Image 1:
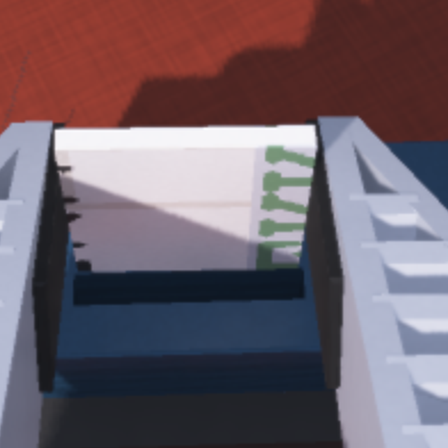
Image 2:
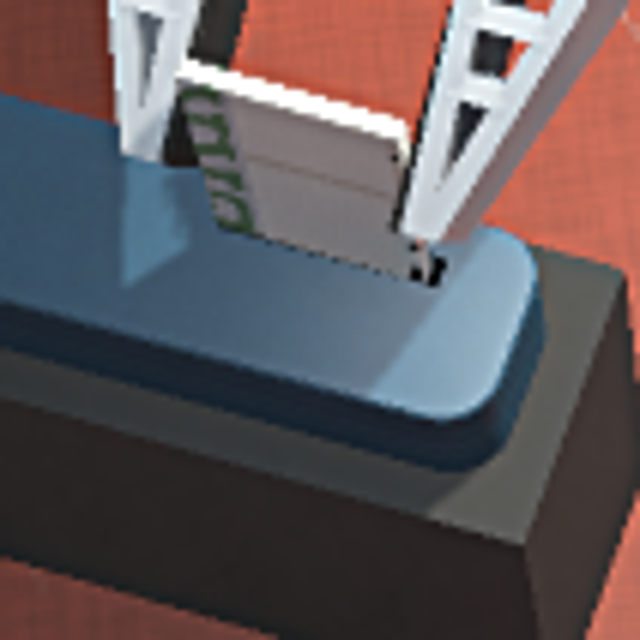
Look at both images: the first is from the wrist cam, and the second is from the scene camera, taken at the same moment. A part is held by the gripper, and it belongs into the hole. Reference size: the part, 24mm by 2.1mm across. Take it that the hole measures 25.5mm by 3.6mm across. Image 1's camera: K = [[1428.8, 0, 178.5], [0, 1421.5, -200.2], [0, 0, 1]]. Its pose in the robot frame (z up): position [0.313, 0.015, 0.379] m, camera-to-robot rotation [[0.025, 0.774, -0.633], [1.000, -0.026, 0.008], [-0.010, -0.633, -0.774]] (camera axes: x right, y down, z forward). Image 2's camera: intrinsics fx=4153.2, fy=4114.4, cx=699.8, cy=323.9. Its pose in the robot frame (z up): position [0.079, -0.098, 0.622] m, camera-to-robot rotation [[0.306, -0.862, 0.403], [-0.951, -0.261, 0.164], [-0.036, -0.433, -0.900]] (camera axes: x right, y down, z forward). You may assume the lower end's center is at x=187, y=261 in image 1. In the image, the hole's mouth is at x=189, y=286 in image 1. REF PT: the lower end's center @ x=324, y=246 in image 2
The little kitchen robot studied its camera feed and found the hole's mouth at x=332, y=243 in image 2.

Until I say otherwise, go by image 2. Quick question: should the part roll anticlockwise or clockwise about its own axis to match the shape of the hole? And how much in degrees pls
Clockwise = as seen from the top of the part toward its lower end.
1 deg anticlockwise
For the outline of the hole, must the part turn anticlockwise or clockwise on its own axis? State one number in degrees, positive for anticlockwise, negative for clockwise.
1
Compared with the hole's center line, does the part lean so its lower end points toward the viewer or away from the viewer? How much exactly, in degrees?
1 deg toward
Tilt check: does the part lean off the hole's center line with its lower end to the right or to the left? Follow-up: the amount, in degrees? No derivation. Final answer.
1 deg left
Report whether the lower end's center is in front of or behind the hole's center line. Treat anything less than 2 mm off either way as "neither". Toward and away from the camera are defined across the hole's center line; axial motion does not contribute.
neither
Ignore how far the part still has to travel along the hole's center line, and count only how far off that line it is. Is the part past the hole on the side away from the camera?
No
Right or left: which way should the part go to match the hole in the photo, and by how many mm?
Right, 0.9 mm
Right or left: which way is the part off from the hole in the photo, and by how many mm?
Left, 0.9 mm
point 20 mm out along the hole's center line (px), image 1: x=188, y=212
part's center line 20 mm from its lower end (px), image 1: x=186, y=188
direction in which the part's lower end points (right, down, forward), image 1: [0.01, 0.62, 0.79]
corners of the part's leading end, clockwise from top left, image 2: x=224, y=208, x=432, y=268, x=425, y=284, x=216, y=224
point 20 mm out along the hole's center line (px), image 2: x=310, y=157
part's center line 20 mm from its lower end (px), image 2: x=303, y=156
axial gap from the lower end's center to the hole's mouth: 2.7 mm
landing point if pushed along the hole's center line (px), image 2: x=327, y=257
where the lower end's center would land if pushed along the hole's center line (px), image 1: x=187, y=270
